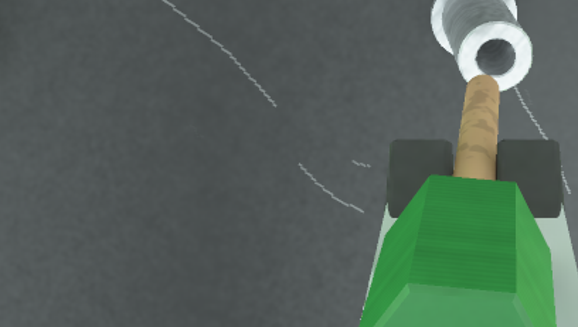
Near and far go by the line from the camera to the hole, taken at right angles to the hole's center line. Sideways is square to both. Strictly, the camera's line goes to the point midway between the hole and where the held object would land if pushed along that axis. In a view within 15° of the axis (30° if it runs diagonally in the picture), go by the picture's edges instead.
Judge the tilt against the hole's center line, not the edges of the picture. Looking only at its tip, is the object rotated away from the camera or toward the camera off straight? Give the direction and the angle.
Away from the camera, 8°

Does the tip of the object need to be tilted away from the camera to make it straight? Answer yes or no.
no

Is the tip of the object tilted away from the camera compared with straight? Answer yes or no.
yes

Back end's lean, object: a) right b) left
b

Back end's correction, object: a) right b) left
a

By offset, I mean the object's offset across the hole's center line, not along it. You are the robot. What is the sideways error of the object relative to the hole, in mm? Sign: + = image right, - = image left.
-4.4 mm

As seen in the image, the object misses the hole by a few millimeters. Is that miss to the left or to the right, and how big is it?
To the left, 4.4 mm
